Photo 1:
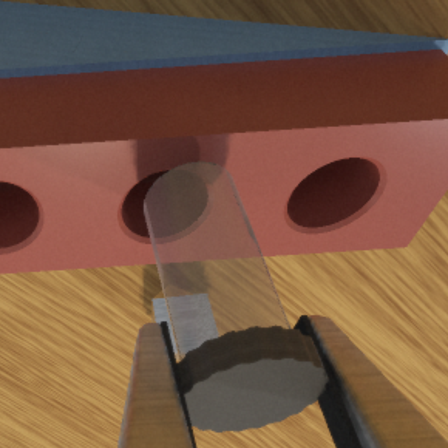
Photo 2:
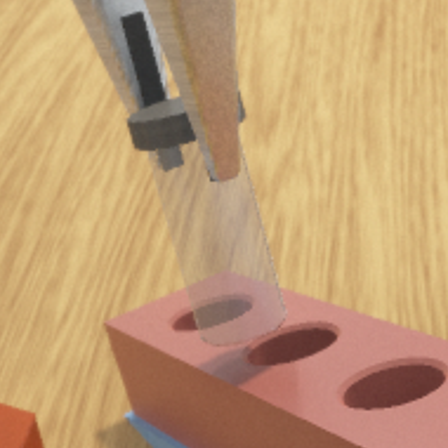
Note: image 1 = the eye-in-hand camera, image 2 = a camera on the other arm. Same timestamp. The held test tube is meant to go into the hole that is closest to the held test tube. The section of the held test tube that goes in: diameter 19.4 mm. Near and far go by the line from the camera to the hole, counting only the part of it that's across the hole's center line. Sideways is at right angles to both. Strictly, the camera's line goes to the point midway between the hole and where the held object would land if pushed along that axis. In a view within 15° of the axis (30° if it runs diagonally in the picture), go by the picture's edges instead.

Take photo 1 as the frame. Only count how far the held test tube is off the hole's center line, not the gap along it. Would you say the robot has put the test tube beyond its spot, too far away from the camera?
No

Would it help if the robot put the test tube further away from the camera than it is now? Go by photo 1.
Yes

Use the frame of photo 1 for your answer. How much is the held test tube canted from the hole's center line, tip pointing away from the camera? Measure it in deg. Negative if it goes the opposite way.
0
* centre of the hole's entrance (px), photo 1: (165, 209)
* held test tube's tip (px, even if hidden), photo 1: (187, 197)
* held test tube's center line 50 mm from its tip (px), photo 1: (248, 394)
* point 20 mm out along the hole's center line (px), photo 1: (182, 271)
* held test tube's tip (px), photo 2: (244, 329)
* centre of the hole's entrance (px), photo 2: (290, 343)
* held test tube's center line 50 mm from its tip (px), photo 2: (183, 108)
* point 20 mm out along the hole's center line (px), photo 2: (267, 258)
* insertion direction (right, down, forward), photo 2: [0.22, 0.90, 0.38]
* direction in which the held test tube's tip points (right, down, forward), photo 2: [0.22, 0.90, 0.38]
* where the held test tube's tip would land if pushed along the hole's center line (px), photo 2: (252, 356)
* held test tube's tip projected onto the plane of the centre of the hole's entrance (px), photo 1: (181, 177)
